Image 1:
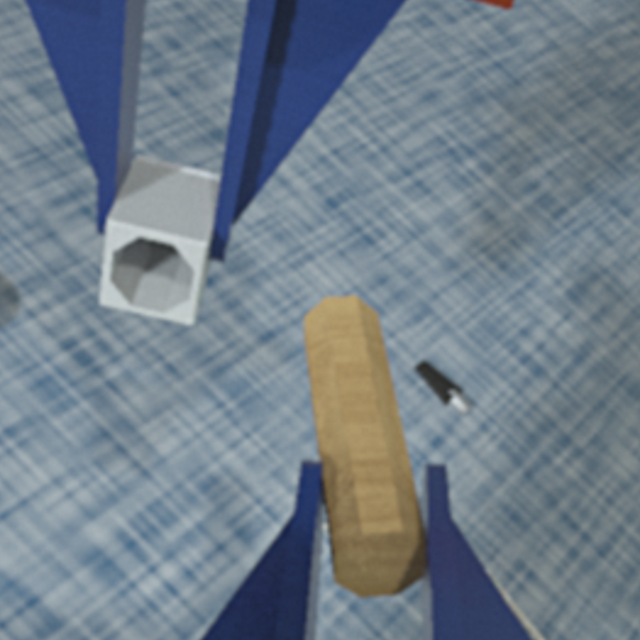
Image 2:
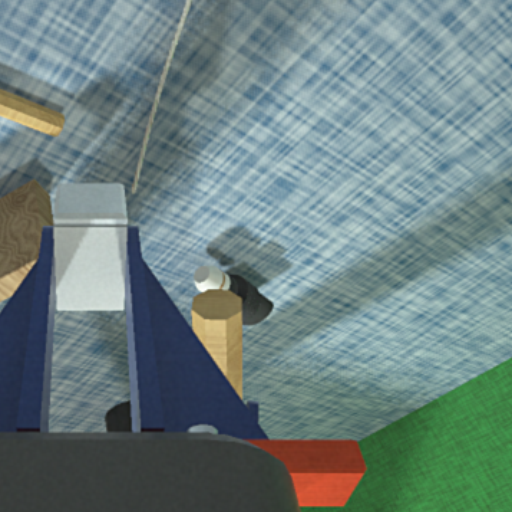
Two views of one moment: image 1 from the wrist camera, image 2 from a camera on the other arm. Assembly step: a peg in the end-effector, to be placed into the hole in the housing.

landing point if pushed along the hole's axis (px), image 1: (341, 315)
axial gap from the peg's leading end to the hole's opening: 3.9 mm
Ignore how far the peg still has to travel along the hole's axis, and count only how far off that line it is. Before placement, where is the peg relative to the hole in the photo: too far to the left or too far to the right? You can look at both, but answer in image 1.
It's too far to the right.
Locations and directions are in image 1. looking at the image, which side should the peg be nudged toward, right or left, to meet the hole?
left
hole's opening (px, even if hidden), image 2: (90, 290)
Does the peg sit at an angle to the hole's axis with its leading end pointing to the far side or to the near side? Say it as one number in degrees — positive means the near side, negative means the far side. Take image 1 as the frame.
0
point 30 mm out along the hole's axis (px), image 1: (115, 376)
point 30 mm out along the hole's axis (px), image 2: (90, 373)
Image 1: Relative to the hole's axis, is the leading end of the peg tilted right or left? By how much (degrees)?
left, 8°
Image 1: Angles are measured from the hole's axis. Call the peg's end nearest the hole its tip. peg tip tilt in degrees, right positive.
-8
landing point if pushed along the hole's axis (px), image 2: (218, 292)
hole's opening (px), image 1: (151, 275)
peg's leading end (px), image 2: (216, 304)
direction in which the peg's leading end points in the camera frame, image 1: [-0.12, -0.69, 0.72]
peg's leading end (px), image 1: (340, 327)
